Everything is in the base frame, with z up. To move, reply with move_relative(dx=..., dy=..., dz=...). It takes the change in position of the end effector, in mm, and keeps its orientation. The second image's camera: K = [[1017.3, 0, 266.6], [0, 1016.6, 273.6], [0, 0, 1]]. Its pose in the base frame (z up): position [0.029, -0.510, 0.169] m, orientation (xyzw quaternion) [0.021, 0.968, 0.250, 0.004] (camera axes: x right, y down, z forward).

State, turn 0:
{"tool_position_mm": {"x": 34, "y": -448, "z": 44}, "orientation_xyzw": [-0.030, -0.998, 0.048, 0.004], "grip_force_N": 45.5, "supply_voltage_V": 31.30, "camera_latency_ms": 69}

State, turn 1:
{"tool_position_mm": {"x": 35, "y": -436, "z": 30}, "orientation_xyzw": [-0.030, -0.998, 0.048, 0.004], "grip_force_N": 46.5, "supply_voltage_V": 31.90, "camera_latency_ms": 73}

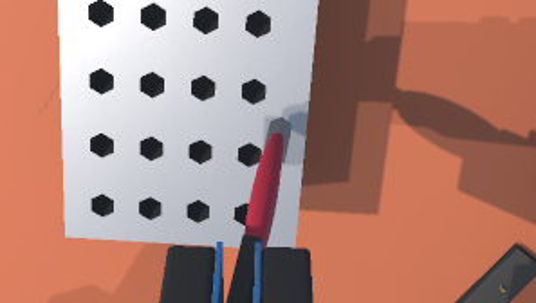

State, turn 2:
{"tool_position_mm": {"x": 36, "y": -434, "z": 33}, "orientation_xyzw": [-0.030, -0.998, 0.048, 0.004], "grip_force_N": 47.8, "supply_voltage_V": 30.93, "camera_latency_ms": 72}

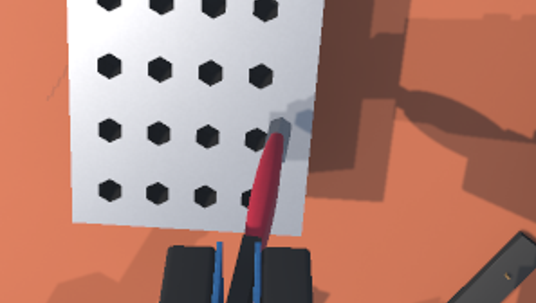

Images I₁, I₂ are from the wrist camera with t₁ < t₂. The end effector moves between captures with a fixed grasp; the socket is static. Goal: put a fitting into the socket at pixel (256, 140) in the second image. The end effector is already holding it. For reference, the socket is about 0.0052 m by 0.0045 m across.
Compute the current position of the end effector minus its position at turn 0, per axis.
{"x": 2, "y": 14, "z": -11}
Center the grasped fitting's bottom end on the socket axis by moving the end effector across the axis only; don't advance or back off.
move_relative(dx=5, dy=6, dz=0)
